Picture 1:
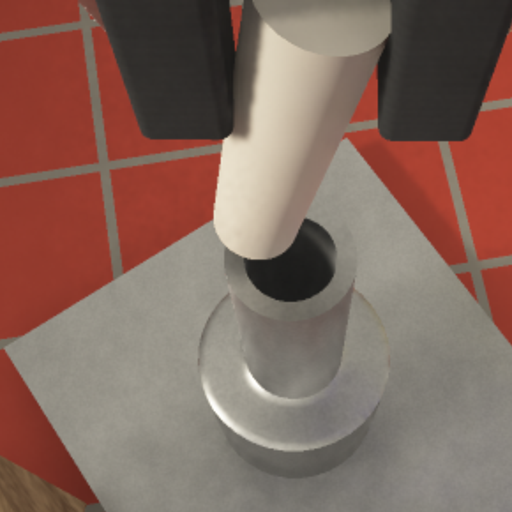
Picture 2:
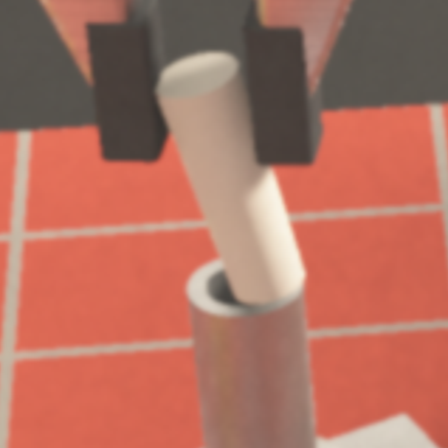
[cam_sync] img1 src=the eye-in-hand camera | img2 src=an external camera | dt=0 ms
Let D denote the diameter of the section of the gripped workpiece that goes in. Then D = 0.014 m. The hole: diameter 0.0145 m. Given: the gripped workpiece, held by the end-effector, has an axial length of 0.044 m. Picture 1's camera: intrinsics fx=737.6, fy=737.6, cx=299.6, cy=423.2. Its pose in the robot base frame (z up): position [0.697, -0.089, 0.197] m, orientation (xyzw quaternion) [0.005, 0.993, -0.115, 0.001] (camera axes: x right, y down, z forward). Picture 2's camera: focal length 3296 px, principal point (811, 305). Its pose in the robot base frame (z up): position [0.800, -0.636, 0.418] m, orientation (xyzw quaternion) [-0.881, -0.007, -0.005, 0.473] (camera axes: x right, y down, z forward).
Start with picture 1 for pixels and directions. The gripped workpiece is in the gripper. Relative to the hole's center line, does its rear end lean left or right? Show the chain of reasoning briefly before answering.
Lower end at (255, 220)
30 mm back along its center line: (295, 87)
If it were straight, that would be at (239, 87)
The difference has a component of 55.9 px right
At about 8.92 px/mm, that's 55.9 / 8.92 = 6.3 mm
Its rear end leans asin(6.3 / 30) = 12° that way, so its lower end points left
So: right
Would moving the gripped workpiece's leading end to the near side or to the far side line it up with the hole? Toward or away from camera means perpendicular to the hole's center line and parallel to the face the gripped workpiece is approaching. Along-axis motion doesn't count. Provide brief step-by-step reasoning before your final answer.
Picture 1: lower end at (255, 220), hole at (290, 258)
Picture 2: lower end at (269, 283), hole at (245, 284)
Let g be the gap along the axis, d the offset away from picture 1's camera, and s the offset to the right in picture 1
s ≈ -4.9 mm
In picture 1 it looks 5.6 mm out along the axis: 0.44 g + 0.9 d + 0.04 s = 5.6
In picture 2 it looks -0.1 mm out along the axis: 0.84 g - 0.54 d + 0.07 s = -0.1
Solving: g = 3.4 mm, d = 4.8 mm
So: near side
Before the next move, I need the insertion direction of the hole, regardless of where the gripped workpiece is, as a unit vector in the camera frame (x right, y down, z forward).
[0.00, 0.23, 0.97]
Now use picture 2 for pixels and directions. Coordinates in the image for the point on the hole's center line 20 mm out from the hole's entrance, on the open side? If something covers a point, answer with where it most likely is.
(236, 190)
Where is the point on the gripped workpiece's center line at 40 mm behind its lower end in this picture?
(202, 94)
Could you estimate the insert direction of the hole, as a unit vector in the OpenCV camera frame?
[-0.01, 0.83, 0.55]
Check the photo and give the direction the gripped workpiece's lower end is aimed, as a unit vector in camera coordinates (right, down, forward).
[0.19, 0.81, 0.55]
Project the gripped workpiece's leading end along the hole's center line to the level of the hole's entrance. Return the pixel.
(270, 299)
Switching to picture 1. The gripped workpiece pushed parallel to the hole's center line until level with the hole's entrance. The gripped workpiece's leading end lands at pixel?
(257, 231)
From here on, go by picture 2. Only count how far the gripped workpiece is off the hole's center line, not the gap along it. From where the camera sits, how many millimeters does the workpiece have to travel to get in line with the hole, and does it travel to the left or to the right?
4.2 mm, to the left
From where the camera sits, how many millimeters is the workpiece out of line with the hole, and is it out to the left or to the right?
4.2 mm, to the right
